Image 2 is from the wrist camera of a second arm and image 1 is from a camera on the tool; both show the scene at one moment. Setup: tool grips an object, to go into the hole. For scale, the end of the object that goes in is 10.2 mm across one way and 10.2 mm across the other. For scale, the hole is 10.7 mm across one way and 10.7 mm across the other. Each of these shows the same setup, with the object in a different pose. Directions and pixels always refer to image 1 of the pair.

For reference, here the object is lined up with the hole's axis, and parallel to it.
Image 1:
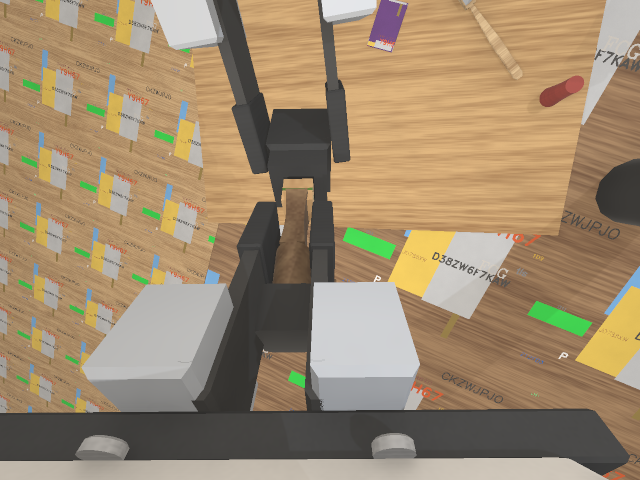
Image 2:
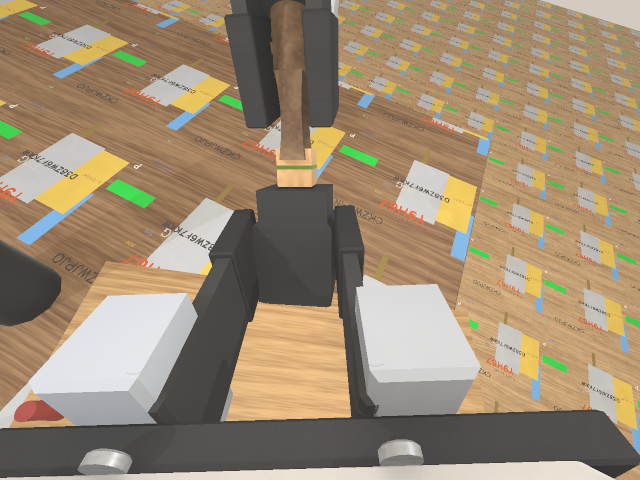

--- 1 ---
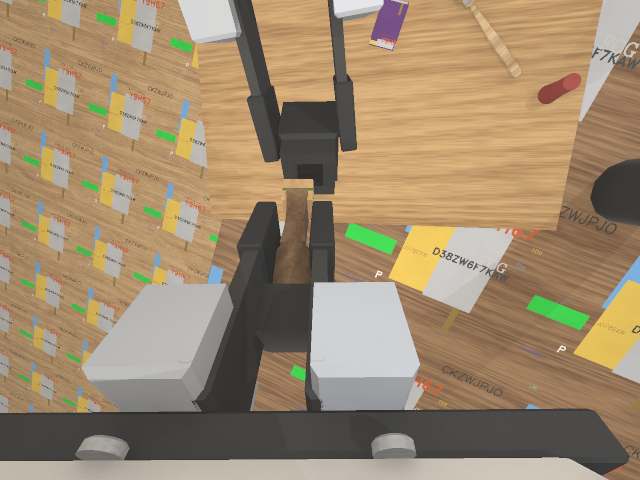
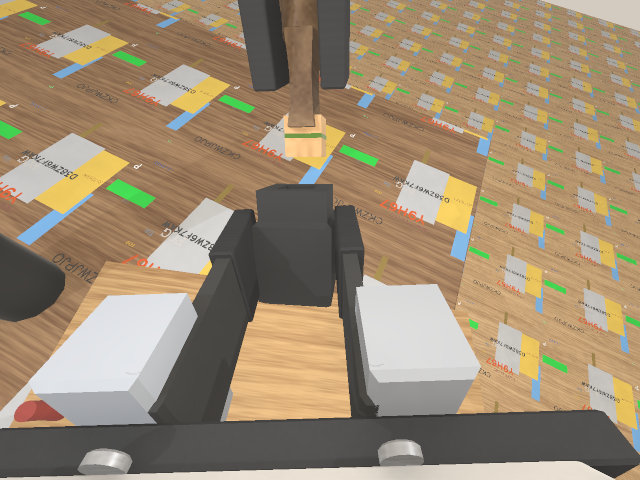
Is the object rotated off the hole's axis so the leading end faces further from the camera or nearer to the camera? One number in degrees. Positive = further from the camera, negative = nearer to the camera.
0

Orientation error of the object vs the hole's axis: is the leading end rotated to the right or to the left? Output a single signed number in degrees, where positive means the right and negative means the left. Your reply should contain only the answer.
0

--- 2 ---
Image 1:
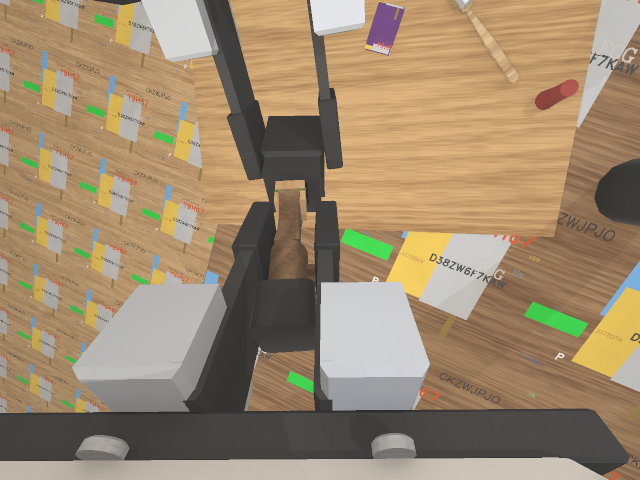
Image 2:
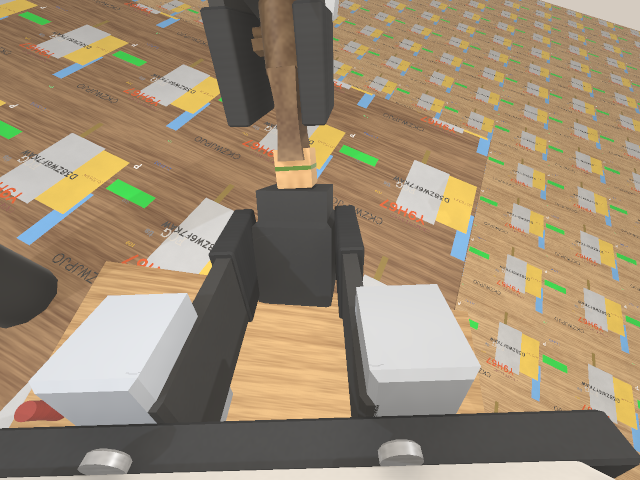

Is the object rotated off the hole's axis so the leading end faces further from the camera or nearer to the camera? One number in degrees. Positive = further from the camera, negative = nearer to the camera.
3

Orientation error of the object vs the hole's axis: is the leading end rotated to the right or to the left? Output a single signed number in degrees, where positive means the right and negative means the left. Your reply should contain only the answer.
-2

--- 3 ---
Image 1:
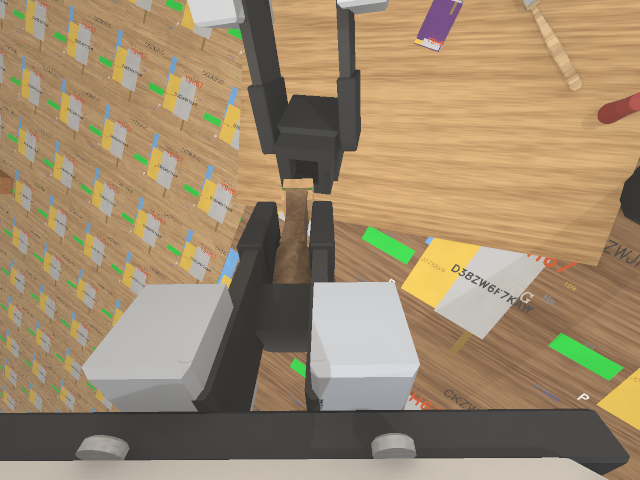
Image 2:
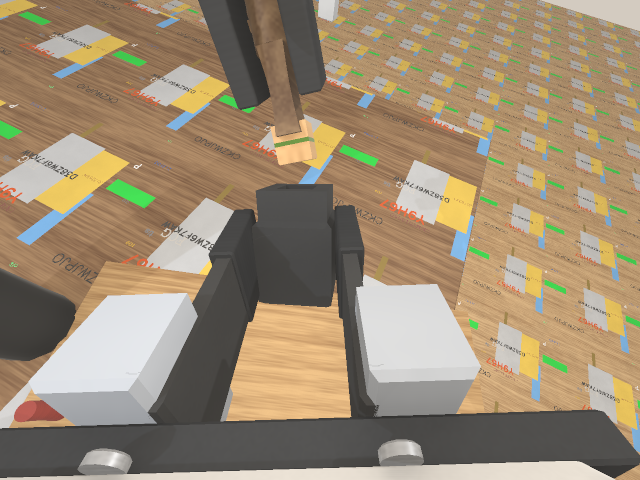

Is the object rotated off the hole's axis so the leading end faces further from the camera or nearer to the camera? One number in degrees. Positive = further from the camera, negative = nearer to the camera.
4

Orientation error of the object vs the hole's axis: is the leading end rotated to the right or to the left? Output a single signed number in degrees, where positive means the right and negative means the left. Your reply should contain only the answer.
-10

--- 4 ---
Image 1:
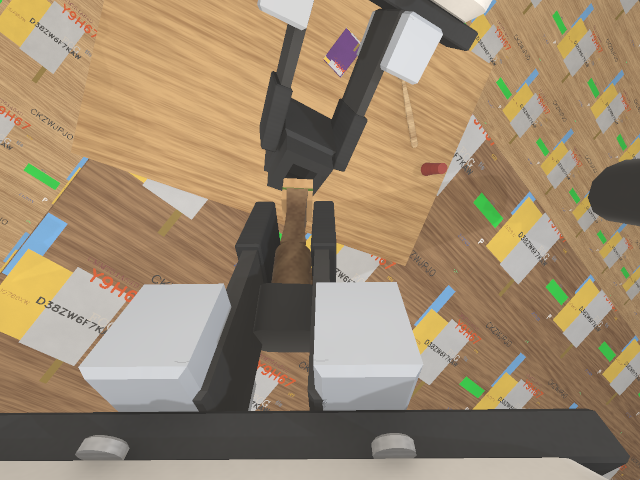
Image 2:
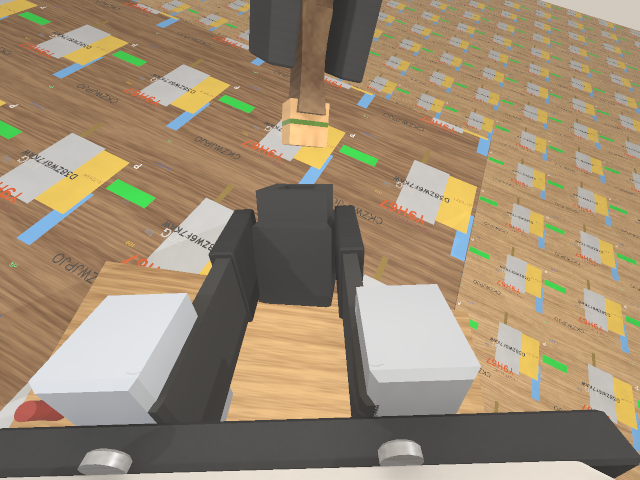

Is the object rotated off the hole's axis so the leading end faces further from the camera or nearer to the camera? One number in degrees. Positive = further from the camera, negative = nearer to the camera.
2

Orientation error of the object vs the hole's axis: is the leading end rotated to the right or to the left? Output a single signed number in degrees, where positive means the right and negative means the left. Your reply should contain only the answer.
4
